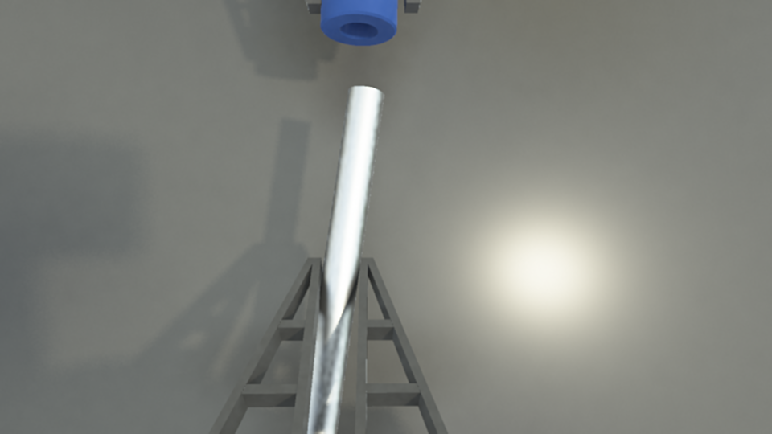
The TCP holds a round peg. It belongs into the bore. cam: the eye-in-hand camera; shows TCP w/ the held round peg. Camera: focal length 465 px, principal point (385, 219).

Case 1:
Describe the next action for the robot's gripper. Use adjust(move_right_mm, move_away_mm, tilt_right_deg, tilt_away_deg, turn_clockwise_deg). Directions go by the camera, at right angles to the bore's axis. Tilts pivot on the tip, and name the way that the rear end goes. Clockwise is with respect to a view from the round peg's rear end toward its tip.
adjust(-1.8, -2.4, 6, 0, 0)
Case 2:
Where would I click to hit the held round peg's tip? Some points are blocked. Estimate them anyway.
(366, 92)
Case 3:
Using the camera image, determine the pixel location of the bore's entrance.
(358, 31)
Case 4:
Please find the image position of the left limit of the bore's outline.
(339, 30)
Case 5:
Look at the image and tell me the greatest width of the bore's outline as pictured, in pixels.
39 px
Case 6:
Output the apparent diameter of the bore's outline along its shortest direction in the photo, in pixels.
17 px
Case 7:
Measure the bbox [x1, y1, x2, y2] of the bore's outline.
[339, 22, 378, 39]
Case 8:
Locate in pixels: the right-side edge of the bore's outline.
(378, 32)
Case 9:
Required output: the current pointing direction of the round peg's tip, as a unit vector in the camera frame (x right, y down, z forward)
[0.14, -0.99, 0.05]
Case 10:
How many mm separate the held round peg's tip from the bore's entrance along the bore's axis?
11 mm
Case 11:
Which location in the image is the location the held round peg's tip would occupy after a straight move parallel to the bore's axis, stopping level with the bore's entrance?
(367, 36)
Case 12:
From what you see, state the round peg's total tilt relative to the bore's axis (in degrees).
6°
